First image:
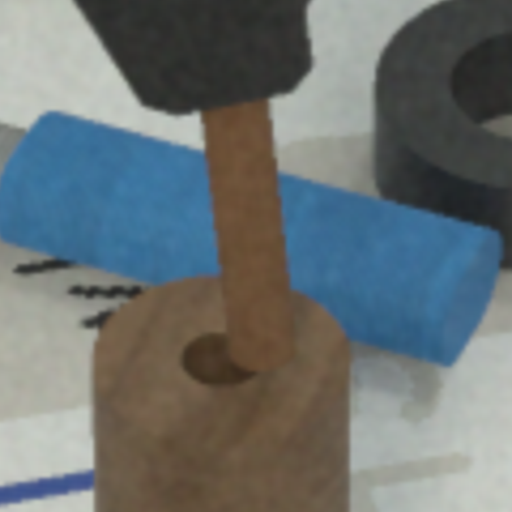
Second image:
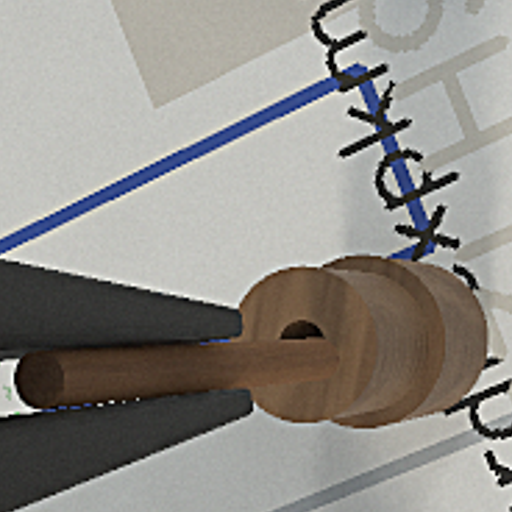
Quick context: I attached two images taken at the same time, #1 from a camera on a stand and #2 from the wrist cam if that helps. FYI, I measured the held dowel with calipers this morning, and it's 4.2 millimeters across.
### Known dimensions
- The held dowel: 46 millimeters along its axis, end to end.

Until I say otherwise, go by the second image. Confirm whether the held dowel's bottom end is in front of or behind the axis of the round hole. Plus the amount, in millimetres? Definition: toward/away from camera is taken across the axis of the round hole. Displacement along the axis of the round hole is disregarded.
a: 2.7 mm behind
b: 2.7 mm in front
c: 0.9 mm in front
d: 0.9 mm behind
b

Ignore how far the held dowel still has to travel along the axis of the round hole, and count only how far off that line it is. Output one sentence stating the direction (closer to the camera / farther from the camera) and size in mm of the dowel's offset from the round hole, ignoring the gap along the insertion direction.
The dowel is 2.7 mm closer to the camera.

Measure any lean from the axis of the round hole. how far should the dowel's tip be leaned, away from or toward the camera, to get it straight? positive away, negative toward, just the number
+5°

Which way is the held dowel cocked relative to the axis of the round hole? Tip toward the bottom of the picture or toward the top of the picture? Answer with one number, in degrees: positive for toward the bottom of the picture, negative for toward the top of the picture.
0
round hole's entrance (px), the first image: (221, 359)
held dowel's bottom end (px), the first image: (263, 348)
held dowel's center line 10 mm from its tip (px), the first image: (248, 225)
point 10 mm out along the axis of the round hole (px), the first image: (221, 236)
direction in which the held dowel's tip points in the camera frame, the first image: [0.09, 0.77, 0.63]
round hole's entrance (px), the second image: (302, 345)
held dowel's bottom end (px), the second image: (319, 359)
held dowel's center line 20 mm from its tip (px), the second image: (222, 366)
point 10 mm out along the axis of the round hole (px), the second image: (265, 347)
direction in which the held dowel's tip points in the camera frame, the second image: [0.33, -0.08, 0.94]
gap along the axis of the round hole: 2.4 mm
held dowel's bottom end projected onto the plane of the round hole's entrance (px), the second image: (327, 358)
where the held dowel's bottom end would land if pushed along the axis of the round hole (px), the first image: (263, 377)

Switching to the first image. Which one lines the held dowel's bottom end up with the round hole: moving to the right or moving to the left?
left
